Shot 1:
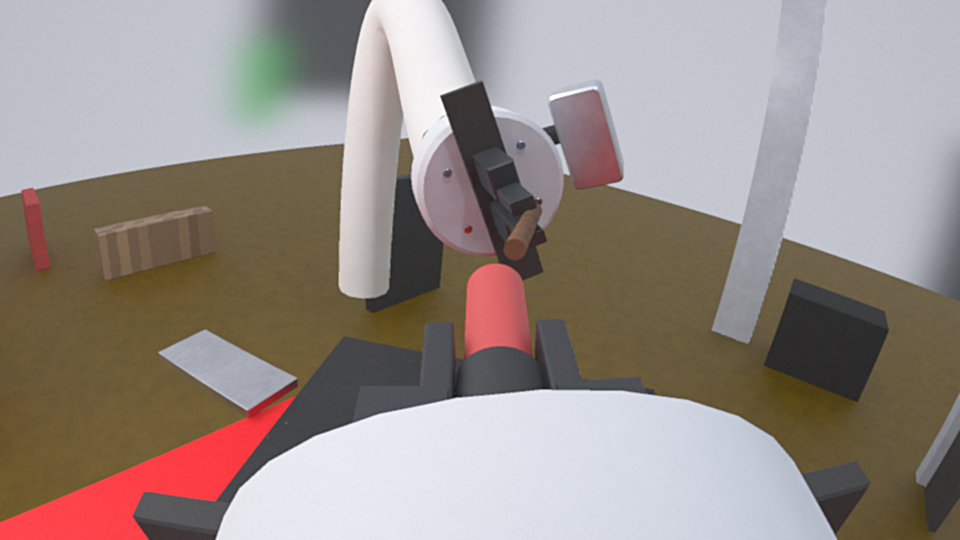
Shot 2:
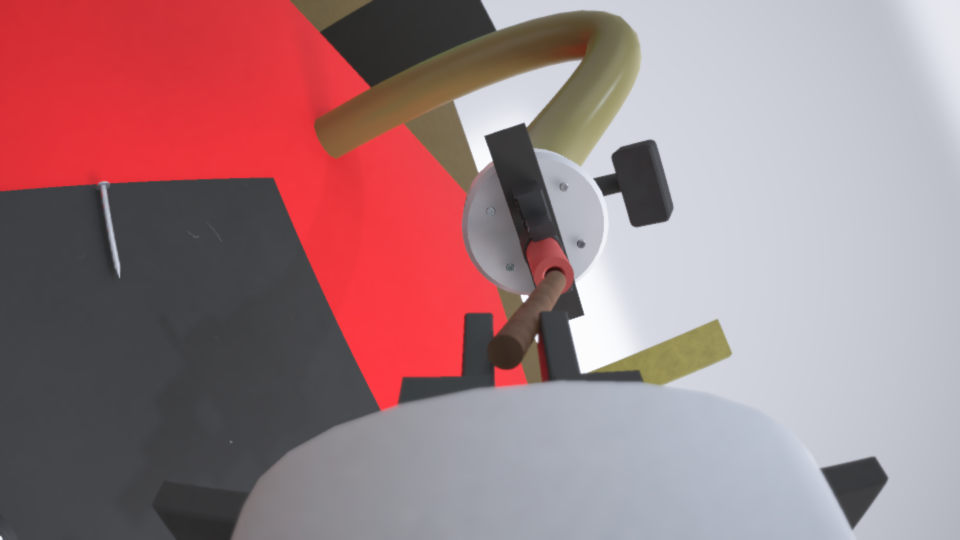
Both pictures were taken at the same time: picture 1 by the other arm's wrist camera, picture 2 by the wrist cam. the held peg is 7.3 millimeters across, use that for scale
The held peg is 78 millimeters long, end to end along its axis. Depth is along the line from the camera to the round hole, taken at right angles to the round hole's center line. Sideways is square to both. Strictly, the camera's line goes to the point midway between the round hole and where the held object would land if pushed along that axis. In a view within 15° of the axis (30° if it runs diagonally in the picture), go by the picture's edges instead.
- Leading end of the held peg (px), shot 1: (514, 249)
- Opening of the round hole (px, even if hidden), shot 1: (495, 288)
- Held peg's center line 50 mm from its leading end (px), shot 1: (529, 221)
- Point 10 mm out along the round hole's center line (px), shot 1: (494, 271)
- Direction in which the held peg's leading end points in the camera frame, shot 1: [-0.18, 0.27, -0.94]
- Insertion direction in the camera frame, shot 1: [0.00, 0.47, -0.88]
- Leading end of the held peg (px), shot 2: (555, 281)
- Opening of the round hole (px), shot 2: (554, 276)
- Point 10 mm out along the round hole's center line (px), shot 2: (557, 284)
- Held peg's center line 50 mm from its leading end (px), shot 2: (529, 318)
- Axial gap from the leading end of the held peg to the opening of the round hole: 27.3 mm
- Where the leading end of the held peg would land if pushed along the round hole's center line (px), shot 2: (546, 260)
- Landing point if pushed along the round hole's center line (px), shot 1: (520, 292)
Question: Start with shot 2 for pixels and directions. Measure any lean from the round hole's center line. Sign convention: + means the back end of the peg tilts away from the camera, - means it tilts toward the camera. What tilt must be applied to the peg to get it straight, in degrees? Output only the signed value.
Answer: +11.8
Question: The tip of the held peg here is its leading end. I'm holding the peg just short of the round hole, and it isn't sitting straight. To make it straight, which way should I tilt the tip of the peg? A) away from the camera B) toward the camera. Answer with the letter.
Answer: B
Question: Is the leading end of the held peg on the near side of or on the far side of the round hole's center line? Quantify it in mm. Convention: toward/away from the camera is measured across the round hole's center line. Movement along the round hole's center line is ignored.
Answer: Near side, 7.0 mm
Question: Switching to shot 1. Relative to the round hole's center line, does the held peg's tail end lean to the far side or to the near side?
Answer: Far side
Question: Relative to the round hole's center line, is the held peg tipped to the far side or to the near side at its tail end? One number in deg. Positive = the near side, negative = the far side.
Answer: -13.0
